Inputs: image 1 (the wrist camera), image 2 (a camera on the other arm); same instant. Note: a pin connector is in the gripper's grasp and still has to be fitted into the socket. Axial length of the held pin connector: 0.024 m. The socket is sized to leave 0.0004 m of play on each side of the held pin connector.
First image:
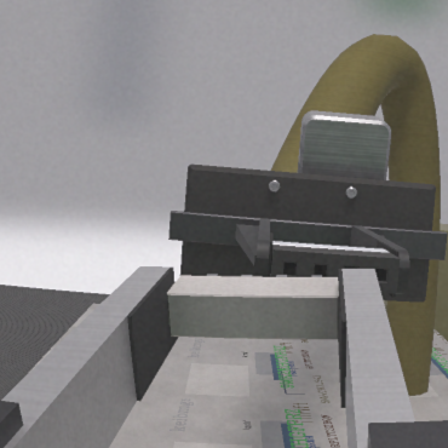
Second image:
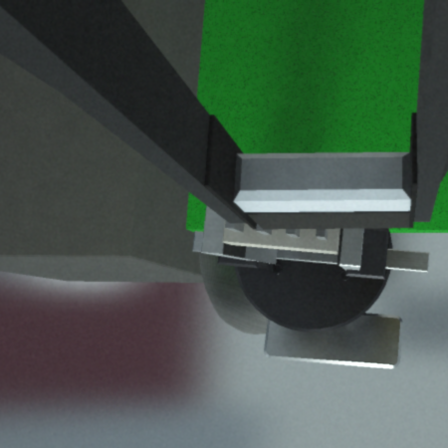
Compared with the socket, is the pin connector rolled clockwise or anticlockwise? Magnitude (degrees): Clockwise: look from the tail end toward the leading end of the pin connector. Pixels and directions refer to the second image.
Anticlockwise, 5°
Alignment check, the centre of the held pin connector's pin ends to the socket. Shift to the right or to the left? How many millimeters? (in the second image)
Right, 18.4 mm
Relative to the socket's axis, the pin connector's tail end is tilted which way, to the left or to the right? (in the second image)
Left
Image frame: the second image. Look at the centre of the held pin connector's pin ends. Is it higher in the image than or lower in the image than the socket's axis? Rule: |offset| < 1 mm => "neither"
neither
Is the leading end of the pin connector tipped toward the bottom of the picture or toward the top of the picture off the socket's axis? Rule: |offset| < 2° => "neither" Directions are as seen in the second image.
Down
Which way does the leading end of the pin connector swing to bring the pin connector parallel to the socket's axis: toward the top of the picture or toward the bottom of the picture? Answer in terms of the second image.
Up
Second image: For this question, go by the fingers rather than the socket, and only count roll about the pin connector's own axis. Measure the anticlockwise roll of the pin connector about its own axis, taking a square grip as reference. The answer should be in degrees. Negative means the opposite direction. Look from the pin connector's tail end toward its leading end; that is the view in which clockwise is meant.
0
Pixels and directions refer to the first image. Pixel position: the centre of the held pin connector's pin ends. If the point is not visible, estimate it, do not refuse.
(264, 279)
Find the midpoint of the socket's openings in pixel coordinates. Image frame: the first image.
(335, 272)
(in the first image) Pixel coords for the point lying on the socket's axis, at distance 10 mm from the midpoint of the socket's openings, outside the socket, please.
(340, 278)
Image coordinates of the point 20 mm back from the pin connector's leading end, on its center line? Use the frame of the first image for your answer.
(254, 309)
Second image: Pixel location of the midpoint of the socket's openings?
(336, 208)
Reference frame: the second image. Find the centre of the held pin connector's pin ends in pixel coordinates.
(275, 228)
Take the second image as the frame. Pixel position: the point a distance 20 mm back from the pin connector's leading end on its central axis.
(285, 234)
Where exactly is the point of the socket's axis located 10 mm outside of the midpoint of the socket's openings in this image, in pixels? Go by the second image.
(340, 219)
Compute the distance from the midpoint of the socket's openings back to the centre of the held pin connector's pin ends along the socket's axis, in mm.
19.0 mm
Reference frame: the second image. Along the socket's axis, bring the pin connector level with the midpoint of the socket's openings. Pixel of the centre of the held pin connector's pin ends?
(256, 208)
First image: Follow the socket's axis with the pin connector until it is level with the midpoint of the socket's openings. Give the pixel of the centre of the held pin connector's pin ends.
(265, 268)
